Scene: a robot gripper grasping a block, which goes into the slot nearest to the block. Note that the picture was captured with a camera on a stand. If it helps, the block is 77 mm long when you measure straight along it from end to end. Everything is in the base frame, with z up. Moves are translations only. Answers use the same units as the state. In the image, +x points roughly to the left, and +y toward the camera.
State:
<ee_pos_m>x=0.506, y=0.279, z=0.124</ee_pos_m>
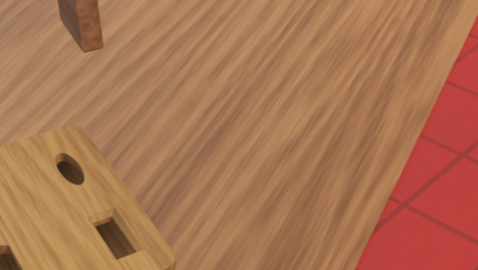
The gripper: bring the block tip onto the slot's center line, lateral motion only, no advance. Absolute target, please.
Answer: x=0.505, y=0.279, z=0.124
